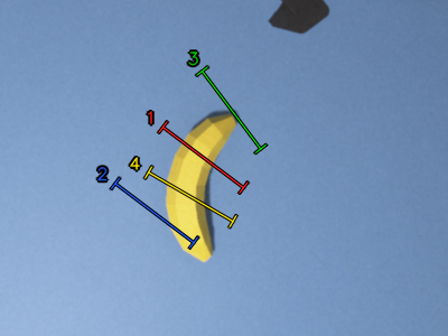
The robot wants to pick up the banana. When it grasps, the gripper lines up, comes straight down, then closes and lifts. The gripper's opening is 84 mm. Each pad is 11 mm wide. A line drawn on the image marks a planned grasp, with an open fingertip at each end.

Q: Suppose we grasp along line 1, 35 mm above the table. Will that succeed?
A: No.
